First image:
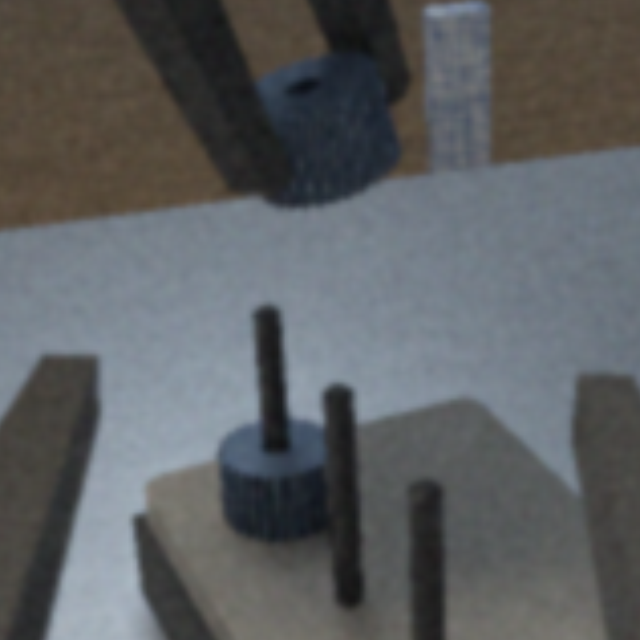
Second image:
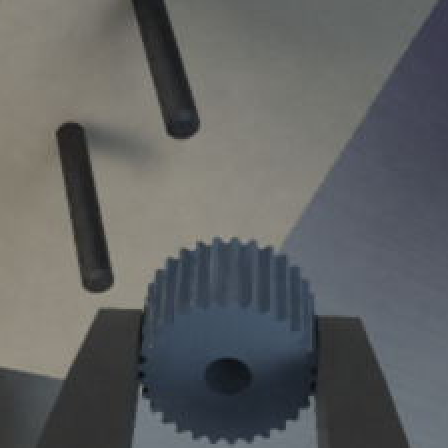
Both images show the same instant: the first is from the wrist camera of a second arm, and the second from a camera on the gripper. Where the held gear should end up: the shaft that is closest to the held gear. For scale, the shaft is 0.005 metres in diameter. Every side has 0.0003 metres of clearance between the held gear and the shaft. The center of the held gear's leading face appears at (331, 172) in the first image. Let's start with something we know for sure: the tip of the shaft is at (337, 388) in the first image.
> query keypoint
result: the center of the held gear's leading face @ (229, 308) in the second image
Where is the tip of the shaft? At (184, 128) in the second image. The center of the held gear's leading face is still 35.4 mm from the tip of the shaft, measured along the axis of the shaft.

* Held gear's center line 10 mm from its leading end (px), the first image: (310, 108)
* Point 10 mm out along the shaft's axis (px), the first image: (334, 329)
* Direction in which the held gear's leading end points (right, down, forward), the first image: [0.29, 0.81, 0.51]
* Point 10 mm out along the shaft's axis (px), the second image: (196, 172)
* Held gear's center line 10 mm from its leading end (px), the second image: (228, 358)
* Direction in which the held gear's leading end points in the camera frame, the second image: [0.01, -0.59, 0.81]
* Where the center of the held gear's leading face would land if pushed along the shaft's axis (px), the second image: (181, 137)
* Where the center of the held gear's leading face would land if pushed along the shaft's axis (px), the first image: (343, 391)
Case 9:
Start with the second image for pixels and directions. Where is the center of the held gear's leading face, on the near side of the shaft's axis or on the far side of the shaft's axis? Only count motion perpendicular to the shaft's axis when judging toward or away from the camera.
Far side
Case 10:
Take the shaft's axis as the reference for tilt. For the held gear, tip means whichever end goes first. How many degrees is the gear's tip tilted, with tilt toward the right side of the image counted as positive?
10°
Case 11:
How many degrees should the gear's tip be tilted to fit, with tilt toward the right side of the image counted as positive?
-10°
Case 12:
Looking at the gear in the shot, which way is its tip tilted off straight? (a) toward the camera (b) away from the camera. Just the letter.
b
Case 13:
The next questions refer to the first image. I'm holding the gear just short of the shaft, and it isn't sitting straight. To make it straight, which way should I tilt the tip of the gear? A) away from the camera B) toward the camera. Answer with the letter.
B
